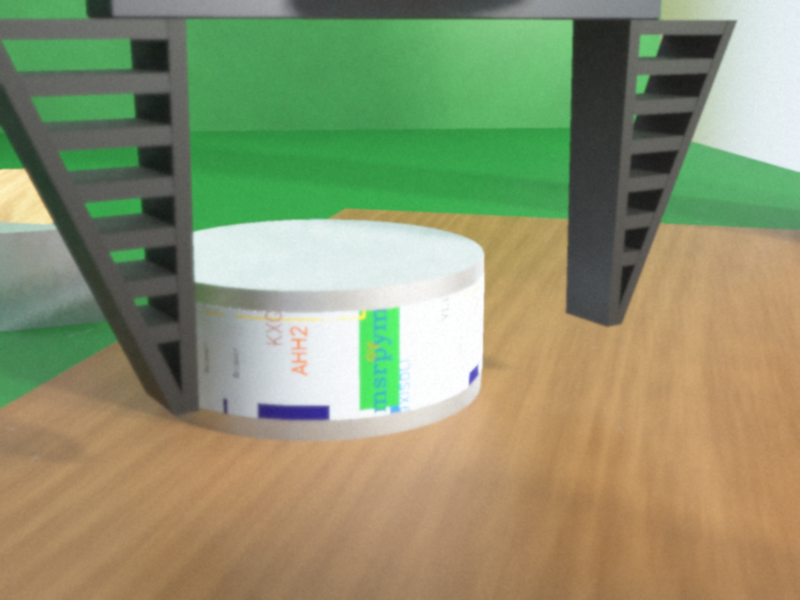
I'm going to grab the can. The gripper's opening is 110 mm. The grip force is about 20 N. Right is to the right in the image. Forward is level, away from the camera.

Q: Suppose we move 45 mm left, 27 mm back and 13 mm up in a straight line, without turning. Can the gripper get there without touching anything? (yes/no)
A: no
